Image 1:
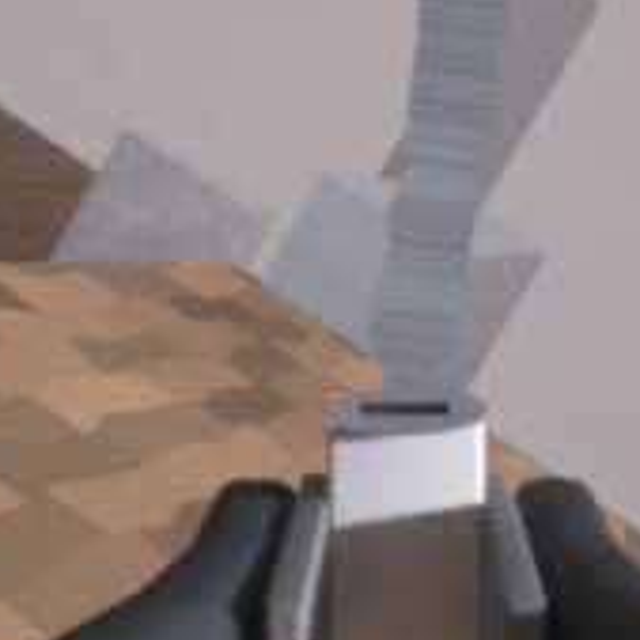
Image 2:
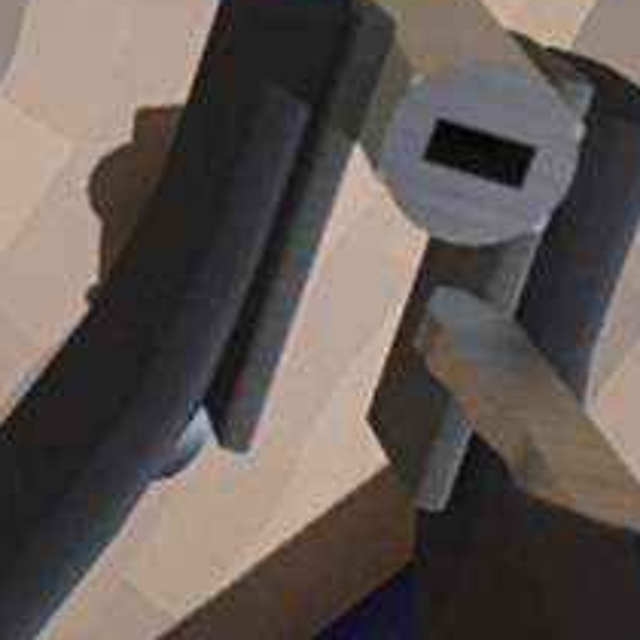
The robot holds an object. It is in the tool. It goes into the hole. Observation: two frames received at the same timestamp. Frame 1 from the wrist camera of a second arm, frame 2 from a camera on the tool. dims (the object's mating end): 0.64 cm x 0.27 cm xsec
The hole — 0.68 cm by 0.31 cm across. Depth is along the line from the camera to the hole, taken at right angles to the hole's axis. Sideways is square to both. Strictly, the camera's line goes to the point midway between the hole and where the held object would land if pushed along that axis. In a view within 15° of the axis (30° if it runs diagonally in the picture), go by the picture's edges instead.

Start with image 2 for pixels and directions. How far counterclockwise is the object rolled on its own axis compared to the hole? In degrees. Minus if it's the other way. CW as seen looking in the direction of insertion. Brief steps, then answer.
Across its leading end, its midline runs from (437, 327) to (451, 288)
Matched to the hole, that would run from (436, 327) to (452, 288)
So it's rolled about 1° counterclockwise
Final answer: +1
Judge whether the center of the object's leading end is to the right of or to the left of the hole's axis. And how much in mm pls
left, 6.6 mm
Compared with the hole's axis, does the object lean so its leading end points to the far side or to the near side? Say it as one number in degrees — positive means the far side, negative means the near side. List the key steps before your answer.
If it were straight, the object would be seen about 29° from end-on
It's seen about 35° from end-on
Its back end leans 35 - 29 = 6° to the far side, so its leading end points to the near side
Final answer: -6
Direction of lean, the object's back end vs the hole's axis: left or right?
right
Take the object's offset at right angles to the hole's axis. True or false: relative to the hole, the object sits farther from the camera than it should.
True
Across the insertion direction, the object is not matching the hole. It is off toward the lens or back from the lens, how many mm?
Back from the lens, 5.7 mm.
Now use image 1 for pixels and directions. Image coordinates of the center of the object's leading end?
(402, 382)
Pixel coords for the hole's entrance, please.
(404, 409)
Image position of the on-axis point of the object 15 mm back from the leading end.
(432, 168)
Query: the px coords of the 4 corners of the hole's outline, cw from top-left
(360, 403), (449, 403), (450, 415), (359, 415)
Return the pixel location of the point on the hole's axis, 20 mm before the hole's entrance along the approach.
(404, 146)
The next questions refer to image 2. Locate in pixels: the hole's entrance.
(479, 153)
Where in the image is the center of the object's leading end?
(444, 308)
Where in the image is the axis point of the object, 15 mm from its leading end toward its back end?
(541, 444)
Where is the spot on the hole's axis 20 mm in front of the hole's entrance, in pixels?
(571, 296)
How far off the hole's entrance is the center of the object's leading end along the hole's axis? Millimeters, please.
4.7 mm
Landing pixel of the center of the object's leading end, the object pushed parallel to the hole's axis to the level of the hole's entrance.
(427, 274)
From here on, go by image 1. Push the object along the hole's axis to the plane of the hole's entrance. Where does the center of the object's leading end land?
(402, 448)
